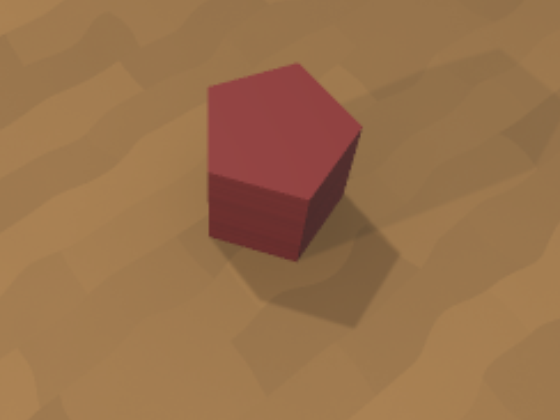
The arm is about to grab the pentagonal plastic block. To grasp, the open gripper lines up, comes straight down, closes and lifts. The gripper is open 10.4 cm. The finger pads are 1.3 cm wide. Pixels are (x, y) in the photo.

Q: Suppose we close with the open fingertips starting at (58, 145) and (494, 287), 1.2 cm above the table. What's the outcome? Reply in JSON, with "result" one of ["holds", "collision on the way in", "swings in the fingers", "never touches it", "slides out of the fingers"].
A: {"result": "holds"}
